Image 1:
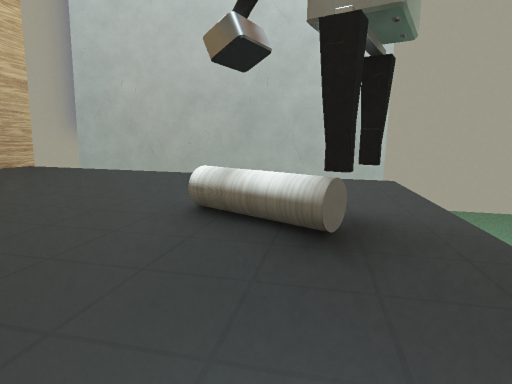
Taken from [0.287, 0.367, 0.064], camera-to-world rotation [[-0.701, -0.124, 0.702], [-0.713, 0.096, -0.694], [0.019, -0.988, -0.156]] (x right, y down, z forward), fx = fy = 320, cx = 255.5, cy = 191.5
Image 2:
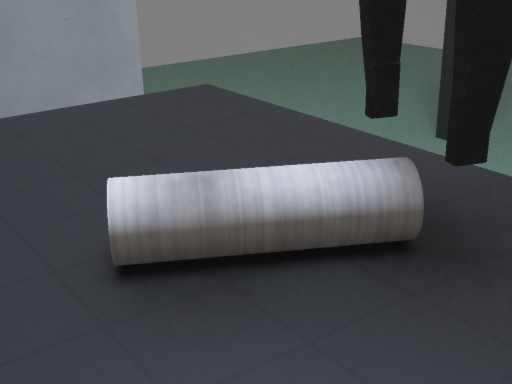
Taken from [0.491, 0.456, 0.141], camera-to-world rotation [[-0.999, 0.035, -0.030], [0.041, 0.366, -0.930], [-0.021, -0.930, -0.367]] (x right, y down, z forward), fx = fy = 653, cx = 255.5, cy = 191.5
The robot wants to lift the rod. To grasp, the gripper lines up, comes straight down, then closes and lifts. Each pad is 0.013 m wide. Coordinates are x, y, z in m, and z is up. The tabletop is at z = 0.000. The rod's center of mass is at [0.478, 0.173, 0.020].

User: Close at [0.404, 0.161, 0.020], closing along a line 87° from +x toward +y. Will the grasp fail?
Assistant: Yes
